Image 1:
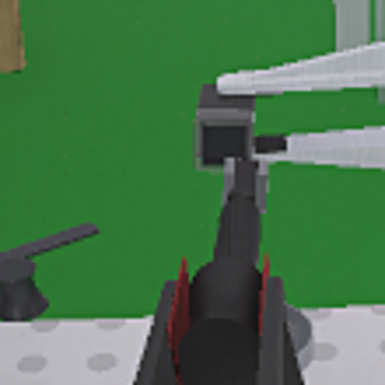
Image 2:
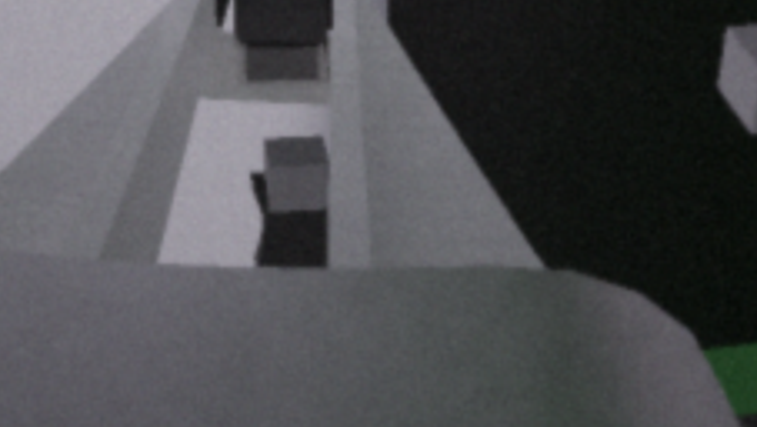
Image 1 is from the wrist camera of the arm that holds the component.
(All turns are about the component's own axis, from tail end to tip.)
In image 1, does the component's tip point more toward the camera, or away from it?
Away

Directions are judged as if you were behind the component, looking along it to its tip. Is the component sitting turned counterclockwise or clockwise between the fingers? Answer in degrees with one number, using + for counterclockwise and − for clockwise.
-7

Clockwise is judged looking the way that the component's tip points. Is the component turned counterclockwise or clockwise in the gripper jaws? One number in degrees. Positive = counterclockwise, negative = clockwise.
-7

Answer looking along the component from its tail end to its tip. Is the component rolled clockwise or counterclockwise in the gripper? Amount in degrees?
Clockwise, 7°
